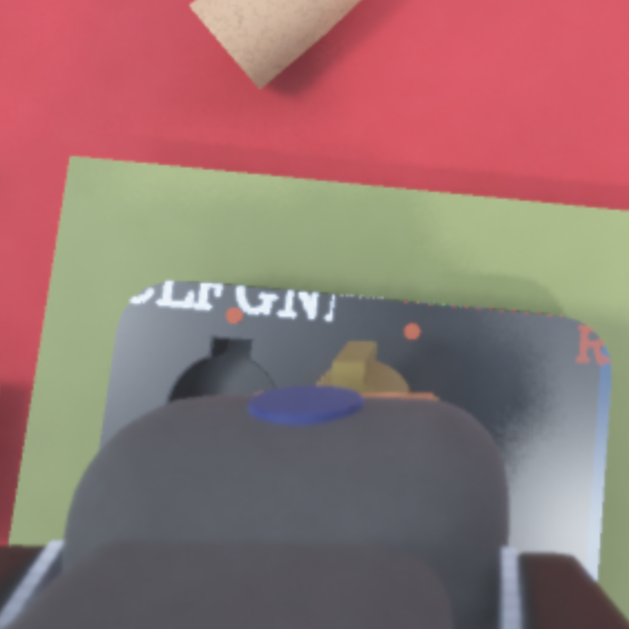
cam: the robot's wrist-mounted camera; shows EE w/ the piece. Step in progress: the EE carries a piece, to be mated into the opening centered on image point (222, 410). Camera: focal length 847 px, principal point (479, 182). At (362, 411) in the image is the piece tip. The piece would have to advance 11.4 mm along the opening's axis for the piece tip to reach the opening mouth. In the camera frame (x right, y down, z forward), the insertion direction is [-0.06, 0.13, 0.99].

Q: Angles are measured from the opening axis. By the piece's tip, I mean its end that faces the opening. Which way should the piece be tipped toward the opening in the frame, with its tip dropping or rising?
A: dropping
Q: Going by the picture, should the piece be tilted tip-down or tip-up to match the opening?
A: tip-down
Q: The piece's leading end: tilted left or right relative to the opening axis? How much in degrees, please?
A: Right, 3°
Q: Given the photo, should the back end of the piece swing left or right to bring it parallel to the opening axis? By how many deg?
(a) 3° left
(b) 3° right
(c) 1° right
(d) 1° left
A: b
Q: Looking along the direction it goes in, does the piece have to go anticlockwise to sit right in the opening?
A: No
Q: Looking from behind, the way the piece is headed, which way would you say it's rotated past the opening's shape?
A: Counterclockwise.
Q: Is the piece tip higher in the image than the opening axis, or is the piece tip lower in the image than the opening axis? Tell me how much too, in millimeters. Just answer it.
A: Higher, 1.3 mm
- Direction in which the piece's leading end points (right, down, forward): [-0.01, -0.01, 1.00]
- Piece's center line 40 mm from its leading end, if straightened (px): (314, 495)
